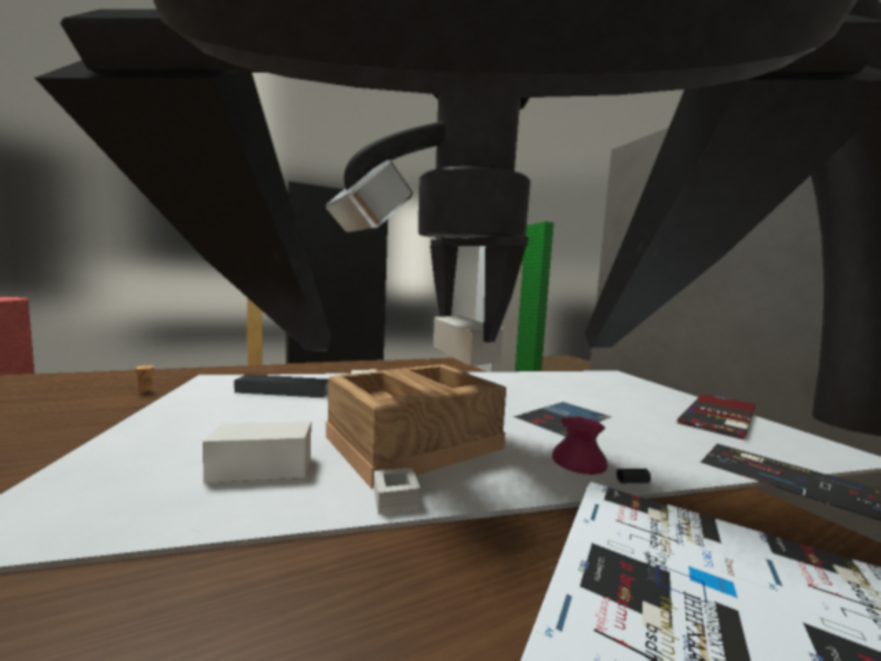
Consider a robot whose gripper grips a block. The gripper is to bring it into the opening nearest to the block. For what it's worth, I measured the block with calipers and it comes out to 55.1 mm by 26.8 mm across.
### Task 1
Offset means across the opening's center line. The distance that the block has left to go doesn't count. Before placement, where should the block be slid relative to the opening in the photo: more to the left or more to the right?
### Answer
It should be slid more to the left.
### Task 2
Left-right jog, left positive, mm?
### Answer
14.8 mm
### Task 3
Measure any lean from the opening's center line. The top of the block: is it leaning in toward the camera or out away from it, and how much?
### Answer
In toward the camera, 5 degrees
